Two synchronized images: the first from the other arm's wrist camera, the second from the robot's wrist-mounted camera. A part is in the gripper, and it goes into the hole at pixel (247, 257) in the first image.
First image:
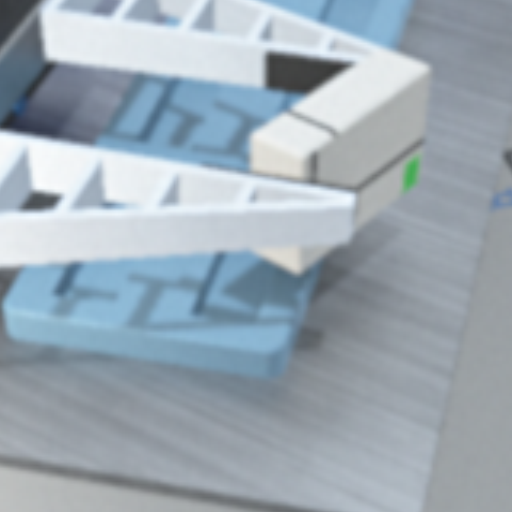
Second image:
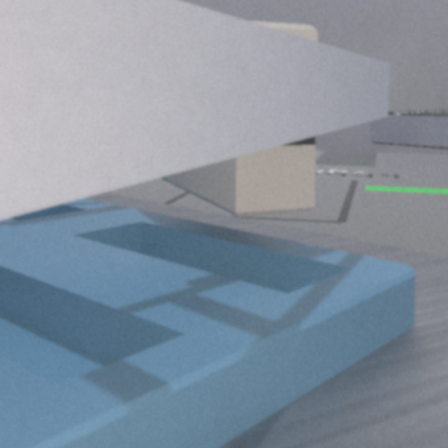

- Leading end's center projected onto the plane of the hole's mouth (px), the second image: (224, 221)
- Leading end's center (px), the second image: (224, 193)
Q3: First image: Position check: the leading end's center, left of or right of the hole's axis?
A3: Right
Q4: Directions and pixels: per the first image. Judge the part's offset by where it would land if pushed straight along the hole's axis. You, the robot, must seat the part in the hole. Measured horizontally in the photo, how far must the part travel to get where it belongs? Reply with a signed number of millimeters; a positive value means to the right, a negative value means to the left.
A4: -17 mm
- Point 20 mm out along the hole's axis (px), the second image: (201, 100)
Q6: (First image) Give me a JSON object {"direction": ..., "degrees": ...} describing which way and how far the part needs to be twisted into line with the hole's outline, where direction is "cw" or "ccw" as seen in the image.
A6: {"direction": "ccw", "degrees": 25.7}
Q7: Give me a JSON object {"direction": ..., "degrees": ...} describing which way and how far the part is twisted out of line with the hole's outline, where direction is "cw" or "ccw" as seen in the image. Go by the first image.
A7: {"direction": "cw", "degrees": 25.7}
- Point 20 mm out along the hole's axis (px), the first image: (246, 168)
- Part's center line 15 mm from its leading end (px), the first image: (340, 150)
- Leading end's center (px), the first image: (336, 218)
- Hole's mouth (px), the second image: (199, 250)
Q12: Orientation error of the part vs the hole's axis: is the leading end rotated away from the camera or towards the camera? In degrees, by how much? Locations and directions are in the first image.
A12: 0.0°
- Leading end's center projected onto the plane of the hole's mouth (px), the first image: (335, 237)
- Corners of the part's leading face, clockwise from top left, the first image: (255, 253), (372, 166), (413, 184), (298, 273)
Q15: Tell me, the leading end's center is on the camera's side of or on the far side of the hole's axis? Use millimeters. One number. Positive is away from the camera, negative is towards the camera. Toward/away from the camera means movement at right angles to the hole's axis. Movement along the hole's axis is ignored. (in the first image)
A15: 7
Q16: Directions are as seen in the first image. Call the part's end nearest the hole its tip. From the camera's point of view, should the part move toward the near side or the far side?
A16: Toward the near side.
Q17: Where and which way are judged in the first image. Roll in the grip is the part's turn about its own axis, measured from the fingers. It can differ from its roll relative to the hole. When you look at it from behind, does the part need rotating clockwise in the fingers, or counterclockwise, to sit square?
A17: counterclockwise
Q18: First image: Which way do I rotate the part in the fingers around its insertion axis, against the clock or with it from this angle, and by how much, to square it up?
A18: Against the clock, 22.6°
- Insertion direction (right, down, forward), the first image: [0.03, 0.68, 0.74]
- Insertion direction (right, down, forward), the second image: [-0.01, 1.00, 0.03]
